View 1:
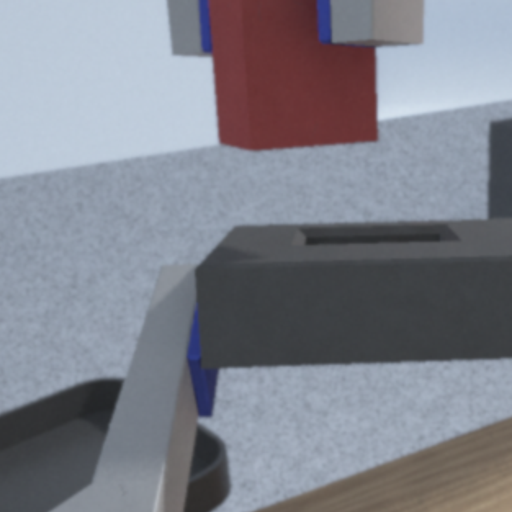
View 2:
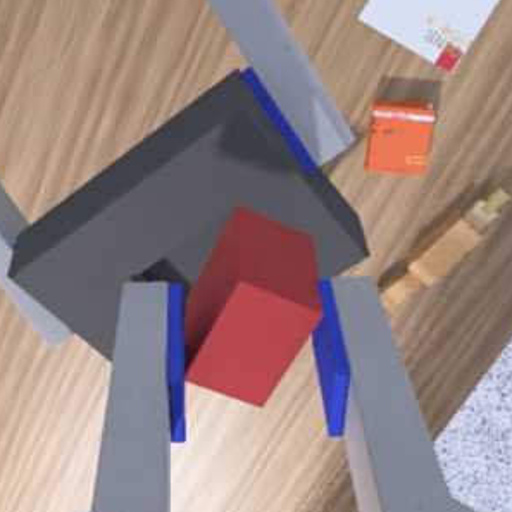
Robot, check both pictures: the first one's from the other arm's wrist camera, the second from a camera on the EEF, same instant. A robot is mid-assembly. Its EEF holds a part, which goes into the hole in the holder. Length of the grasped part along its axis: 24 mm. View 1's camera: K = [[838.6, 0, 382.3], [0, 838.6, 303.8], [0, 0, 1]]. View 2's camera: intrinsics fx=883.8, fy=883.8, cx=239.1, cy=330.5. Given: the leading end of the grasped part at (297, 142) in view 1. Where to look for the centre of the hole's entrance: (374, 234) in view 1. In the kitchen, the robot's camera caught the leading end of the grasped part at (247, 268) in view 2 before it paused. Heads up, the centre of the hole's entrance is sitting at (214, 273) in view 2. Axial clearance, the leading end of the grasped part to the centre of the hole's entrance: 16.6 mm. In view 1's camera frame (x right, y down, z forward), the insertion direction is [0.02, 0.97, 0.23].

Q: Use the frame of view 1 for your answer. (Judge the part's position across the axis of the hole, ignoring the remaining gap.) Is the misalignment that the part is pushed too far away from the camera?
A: No

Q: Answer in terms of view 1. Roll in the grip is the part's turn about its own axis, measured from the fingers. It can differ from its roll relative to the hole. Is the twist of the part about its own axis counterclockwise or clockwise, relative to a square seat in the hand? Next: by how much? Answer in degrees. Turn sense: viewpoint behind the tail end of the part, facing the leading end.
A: Clockwise, 25.6 deg

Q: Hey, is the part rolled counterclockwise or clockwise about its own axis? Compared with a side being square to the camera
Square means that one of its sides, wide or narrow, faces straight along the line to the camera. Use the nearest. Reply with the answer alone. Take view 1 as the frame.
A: Counterclockwise

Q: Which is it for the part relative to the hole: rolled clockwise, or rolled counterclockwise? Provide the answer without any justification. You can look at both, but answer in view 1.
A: Counterclockwise

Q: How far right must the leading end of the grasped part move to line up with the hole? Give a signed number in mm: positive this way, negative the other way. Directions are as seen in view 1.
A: +13

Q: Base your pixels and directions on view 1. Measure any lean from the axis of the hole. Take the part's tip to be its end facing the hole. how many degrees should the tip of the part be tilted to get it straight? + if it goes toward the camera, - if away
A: +3.7°
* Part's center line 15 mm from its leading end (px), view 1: (293, 48)
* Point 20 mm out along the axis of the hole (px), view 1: (372, 119)
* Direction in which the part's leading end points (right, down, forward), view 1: [0.02, 0.96, 0.29]
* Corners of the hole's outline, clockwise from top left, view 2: (139, 278), (236, 211), (289, 269), (195, 329)
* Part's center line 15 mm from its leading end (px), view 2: (250, 316)
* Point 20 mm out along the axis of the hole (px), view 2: (217, 335)
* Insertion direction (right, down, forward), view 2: [-0.05, -0.64, 0.77]
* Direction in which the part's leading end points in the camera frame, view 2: [-0.02, -0.60, 0.80]
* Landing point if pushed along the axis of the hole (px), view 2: (242, 219)
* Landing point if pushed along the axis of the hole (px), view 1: (301, 241)
